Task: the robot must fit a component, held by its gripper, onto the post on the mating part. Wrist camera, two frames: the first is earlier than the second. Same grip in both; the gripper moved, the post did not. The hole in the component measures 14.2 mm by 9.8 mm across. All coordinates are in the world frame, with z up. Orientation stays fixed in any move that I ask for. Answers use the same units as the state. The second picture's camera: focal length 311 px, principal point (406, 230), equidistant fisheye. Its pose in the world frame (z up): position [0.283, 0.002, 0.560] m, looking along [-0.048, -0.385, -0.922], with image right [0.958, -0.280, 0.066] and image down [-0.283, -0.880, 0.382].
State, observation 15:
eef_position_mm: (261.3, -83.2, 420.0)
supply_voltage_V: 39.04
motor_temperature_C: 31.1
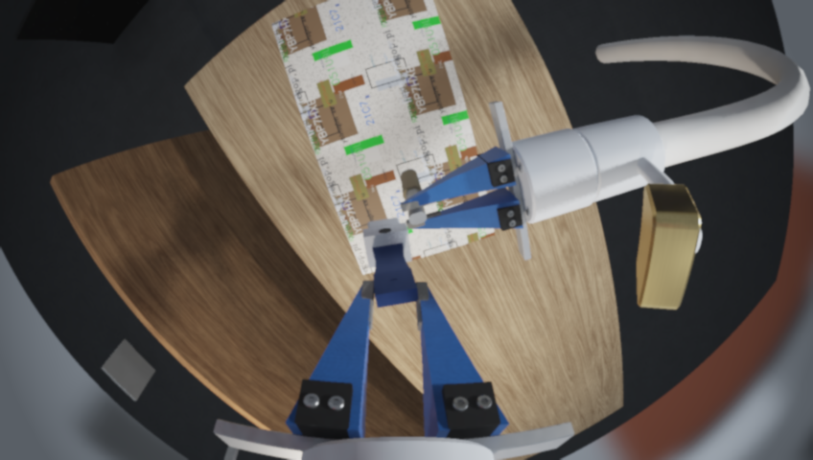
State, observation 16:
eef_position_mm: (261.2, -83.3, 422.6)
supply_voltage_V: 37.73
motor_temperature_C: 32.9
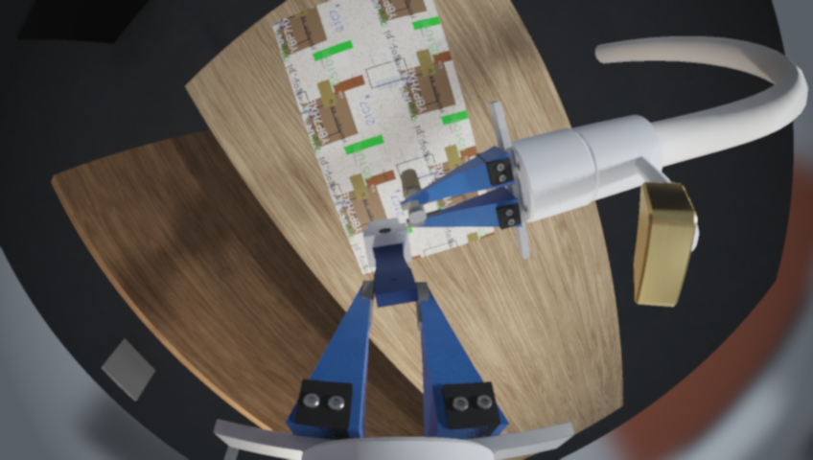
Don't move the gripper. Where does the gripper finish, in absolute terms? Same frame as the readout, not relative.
(261.2, -83.3, 422.6)
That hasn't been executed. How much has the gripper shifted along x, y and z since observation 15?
(-0.1, -0.1, 2.6)
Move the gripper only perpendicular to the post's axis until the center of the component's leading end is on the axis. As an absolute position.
(286.8, -81.6, 423.3)
